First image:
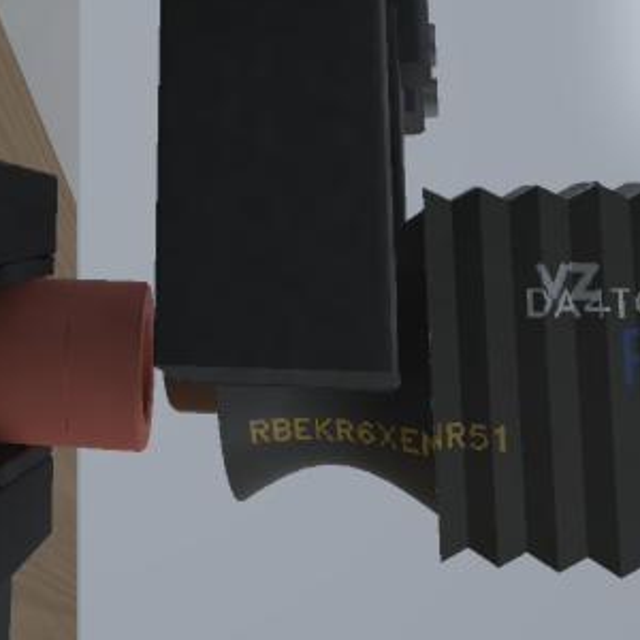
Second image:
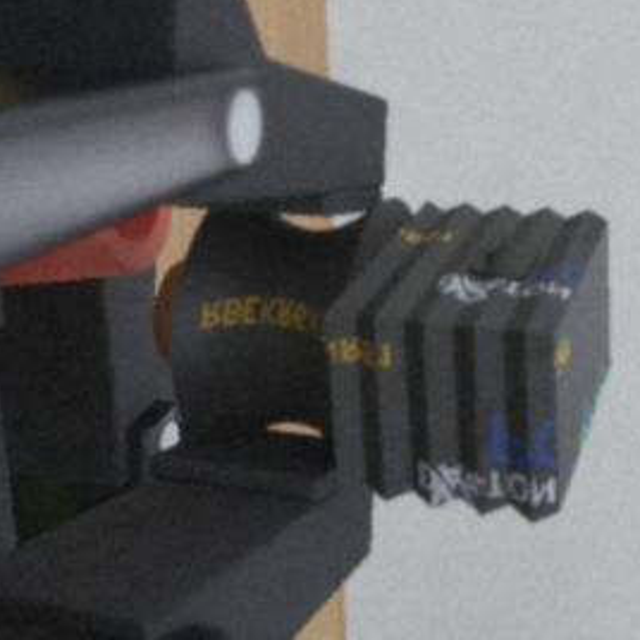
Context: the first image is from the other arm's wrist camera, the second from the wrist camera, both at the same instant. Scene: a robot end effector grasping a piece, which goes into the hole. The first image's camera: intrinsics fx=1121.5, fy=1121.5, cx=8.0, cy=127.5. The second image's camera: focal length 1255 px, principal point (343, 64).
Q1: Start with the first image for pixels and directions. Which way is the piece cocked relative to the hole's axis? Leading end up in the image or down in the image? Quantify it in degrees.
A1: down, 1°
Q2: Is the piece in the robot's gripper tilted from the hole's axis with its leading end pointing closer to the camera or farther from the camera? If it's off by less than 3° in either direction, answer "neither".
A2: farther
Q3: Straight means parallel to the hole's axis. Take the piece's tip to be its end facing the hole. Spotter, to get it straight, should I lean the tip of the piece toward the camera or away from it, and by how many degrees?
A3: Toward the camera, 9°
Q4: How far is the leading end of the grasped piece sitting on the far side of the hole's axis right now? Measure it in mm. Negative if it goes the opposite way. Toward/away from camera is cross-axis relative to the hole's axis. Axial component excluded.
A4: -11.8
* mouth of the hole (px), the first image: (147, 365)
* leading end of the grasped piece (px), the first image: (174, 351)
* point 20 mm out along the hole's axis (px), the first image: (367, 377)
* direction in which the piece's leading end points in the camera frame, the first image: [-0.93, 0.05, 0.36]
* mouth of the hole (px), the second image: (133, 187)
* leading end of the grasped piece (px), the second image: (178, 312)
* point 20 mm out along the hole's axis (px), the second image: (331, 164)
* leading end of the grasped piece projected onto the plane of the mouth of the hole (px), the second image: (145, 315)
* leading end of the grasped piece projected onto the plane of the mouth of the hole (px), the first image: (135, 349)
